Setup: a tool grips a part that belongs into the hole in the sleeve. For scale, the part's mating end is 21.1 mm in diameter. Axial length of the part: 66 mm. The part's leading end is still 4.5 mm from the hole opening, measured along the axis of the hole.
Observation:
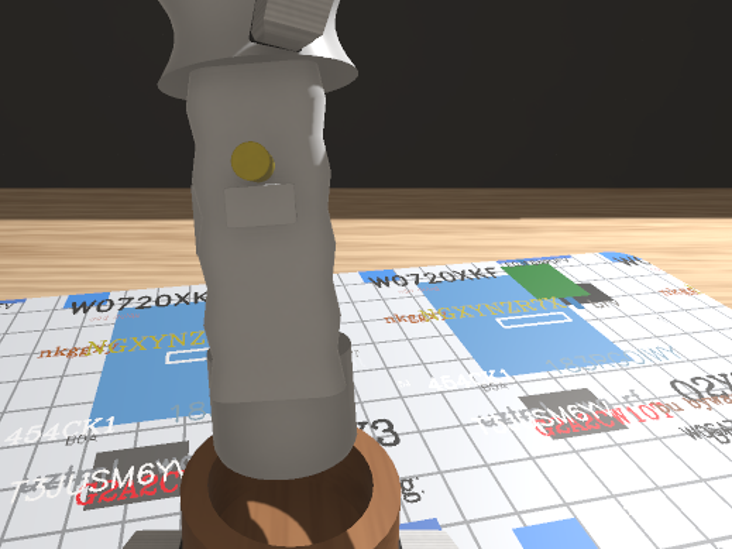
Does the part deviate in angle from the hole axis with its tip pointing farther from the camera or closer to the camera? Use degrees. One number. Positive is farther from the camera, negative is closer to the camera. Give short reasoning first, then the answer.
If it were straight, the part would be seen about 54° from end-on
It's seen about 62° from end-on
Its tail end leans 62 - 54 = 8° farther from the camera, so its tip points closer to the camera
So: -8

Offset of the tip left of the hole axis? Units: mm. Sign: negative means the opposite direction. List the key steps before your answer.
Tip at [286, 439], hole at [290, 474]
Gap along the axis ≈ 4.5 mm
Pushed straight in, it lands at [286, 466]
Its miss has a component of 4.4 px left
Scale that way ≈ 6.76 px/mm
Offset = 4.4 / 6.76 = 0.7 mm
So: 0.7

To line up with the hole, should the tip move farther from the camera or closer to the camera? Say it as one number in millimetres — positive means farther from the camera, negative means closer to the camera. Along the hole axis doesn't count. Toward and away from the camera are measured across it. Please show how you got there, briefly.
Tip at [286, 439], hole at [290, 474]
Gap along the axis ≈ 4.5 mm
Pushed straight in, it lands at [286, 466]
Its miss has a component of 8.5 px farther from the camera
Scale that way ≈ 4.88 px/mm
Offset = 8.5 / 4.88 = 1.7 mm
So: -1.7

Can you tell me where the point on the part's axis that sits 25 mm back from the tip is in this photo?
[273, 271]

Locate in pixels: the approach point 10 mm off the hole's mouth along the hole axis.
[290, 412]

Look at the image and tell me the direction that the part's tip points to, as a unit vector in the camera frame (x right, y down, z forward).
[0.07, 1.00, 0.03]

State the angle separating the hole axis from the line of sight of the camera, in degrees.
50

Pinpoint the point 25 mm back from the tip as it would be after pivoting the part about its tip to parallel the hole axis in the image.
[285, 277]
